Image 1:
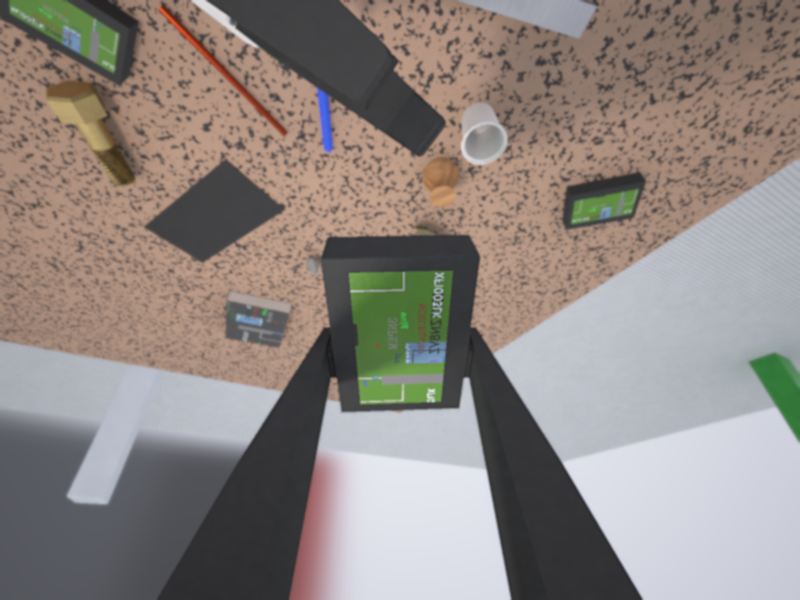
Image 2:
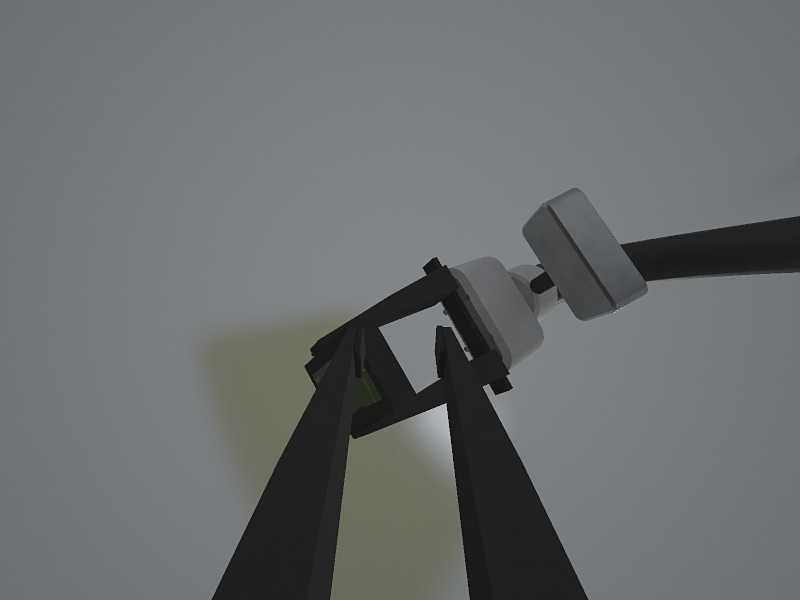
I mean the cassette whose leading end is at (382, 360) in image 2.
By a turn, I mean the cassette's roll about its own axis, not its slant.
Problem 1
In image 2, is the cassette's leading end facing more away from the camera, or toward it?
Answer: Toward

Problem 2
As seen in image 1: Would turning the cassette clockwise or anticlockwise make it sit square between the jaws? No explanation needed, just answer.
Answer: Clockwise

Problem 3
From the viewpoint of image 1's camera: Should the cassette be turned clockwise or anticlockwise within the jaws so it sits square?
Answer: Clockwise
